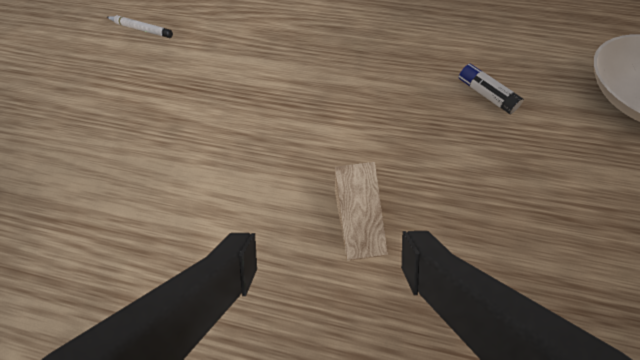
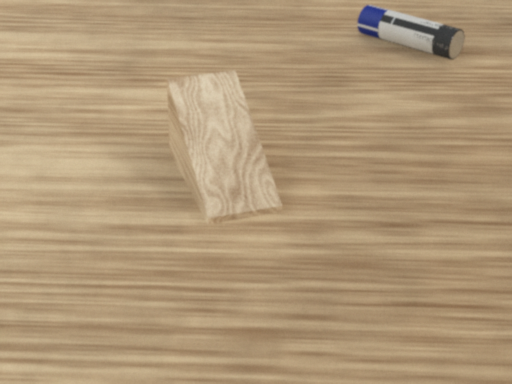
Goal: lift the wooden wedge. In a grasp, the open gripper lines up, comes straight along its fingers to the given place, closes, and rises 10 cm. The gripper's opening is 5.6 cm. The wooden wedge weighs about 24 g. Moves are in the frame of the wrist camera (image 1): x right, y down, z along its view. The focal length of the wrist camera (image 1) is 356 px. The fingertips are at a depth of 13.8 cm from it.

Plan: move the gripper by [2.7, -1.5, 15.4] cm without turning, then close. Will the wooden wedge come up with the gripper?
Yes.

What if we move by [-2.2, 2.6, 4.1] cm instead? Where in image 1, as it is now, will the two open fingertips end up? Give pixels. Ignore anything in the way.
[226, 286] and [338, 285]

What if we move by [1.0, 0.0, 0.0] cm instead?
[282, 251] and [427, 249]
